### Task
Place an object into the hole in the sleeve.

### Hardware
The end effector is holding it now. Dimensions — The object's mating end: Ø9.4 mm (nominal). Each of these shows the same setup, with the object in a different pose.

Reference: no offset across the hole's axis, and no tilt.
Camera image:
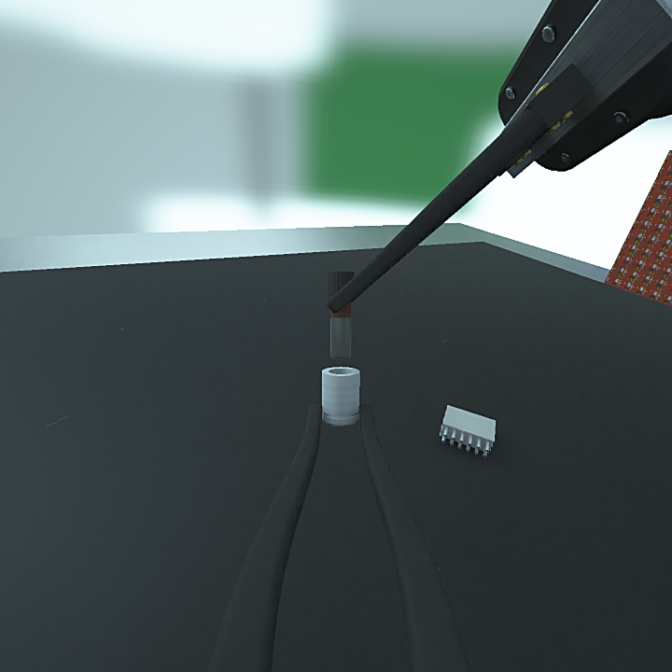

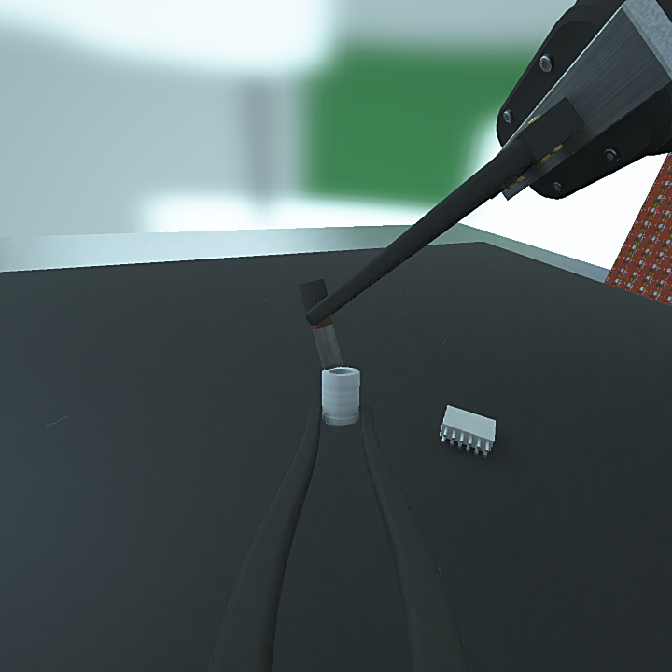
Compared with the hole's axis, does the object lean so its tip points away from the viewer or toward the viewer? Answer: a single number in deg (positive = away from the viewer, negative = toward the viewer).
0

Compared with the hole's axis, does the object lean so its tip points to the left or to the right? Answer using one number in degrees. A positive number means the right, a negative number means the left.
14
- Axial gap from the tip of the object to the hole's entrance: 2.8 mm

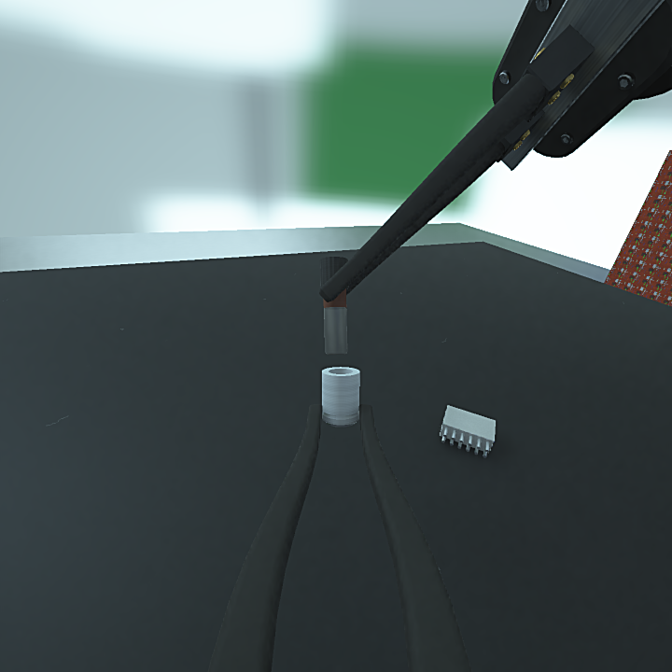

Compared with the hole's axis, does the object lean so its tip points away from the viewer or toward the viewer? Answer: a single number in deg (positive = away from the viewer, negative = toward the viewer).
-9

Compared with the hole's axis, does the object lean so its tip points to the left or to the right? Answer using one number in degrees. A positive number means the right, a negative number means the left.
2
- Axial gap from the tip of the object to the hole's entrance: 10.9 mm

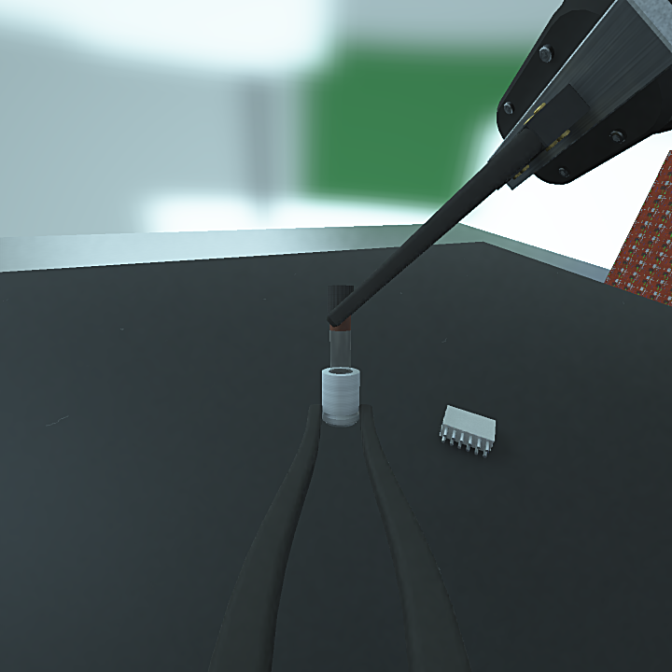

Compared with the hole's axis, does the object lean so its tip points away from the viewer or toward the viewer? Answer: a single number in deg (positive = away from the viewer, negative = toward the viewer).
0

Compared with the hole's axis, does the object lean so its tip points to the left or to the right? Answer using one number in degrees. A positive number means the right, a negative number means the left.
0
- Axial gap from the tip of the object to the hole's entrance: 0.2 mm

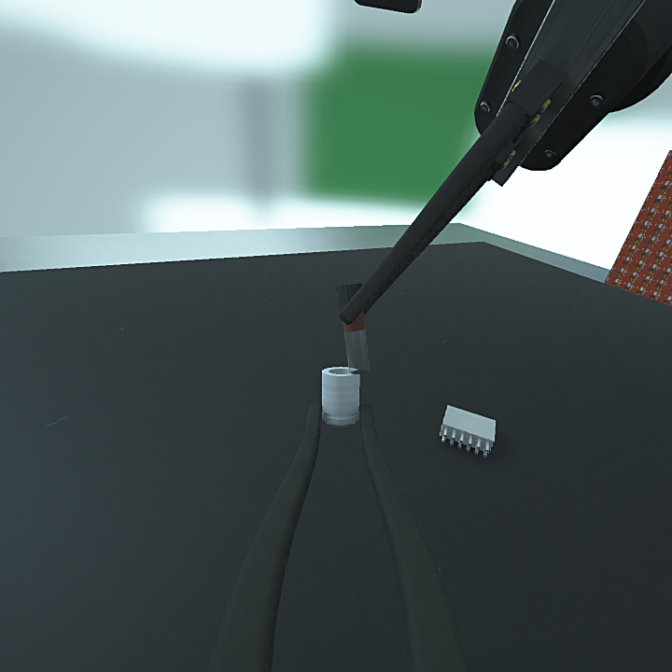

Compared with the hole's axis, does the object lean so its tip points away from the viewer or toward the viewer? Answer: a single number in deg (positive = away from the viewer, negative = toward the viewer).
-1

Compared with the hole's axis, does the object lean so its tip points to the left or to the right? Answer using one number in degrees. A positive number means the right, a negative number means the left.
7
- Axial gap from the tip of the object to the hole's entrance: 0.7 mm

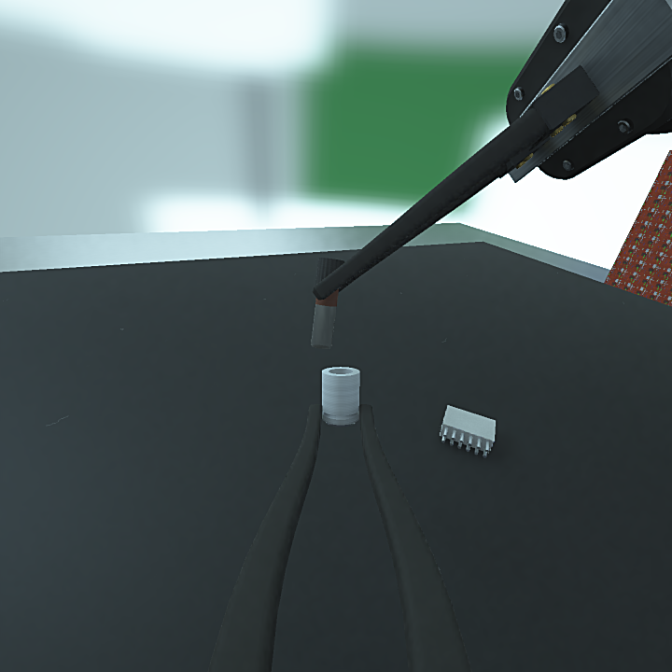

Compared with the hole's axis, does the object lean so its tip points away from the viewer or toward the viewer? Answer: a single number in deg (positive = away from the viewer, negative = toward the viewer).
1

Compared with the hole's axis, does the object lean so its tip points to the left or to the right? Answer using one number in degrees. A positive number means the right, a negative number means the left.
-7
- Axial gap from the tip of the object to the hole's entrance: 11.6 mm
